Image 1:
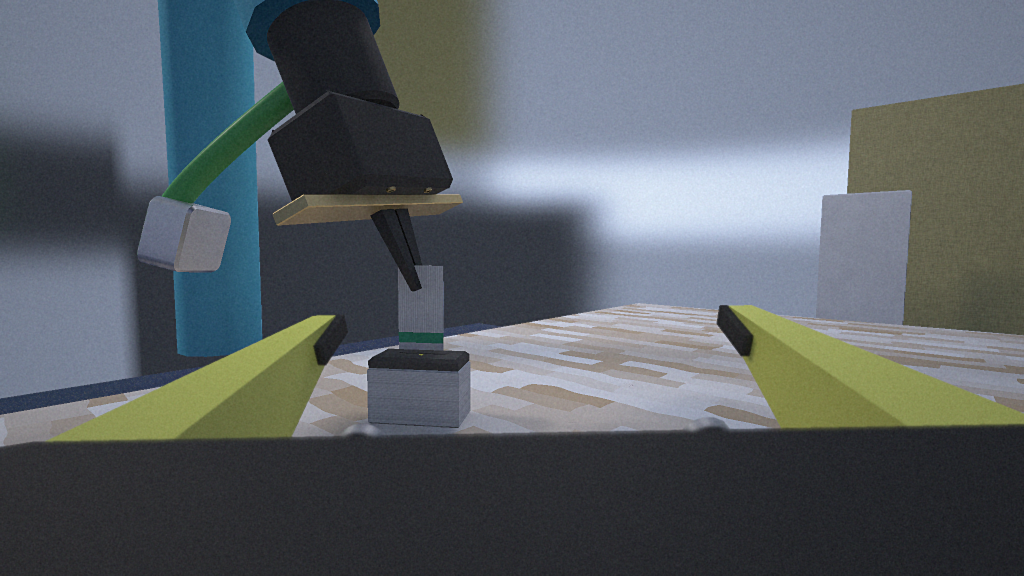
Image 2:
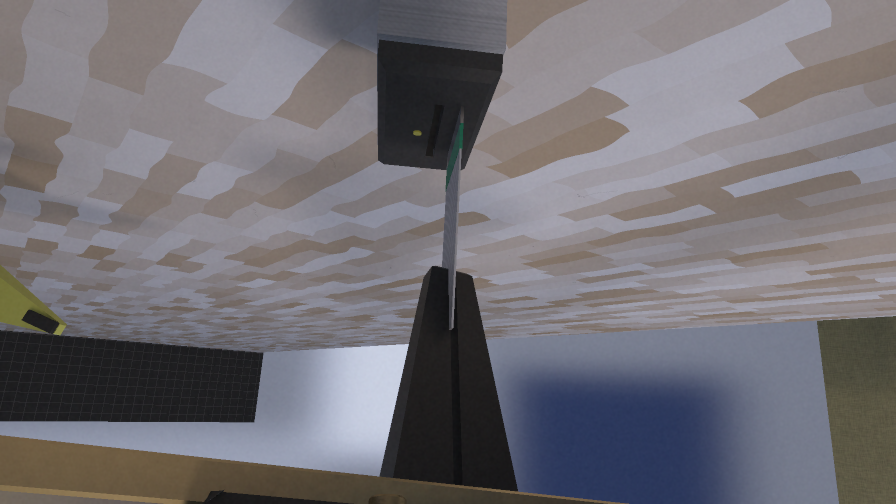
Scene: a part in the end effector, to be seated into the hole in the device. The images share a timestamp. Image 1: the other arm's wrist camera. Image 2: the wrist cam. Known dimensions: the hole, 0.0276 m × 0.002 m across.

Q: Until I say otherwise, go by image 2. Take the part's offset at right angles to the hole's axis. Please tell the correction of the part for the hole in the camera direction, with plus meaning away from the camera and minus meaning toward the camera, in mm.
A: +2.7 mm
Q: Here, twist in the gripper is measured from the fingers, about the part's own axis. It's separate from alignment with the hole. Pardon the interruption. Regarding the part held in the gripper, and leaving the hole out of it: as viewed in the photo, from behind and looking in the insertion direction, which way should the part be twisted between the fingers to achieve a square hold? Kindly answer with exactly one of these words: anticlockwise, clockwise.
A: clockwise
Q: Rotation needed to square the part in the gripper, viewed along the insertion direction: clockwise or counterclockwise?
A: Clockwise
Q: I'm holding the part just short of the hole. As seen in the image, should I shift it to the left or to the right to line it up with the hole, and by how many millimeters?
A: To the left, 5.1 mm
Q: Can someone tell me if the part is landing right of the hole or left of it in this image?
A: It's landing right of it.
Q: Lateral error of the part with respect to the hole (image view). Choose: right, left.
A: Right
